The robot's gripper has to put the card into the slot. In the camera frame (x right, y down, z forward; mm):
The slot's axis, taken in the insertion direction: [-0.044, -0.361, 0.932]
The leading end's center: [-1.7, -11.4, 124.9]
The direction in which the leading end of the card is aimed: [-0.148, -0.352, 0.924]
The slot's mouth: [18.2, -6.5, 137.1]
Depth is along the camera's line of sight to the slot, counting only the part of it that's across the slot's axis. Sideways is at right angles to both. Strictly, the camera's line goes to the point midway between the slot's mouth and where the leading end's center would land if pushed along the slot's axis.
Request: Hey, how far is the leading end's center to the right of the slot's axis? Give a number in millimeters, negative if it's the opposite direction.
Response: -16.1
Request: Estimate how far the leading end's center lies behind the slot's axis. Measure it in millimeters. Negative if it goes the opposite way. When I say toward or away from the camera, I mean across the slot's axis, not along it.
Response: -15.2
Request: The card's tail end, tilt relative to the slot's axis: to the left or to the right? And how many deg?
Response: Right, 6°
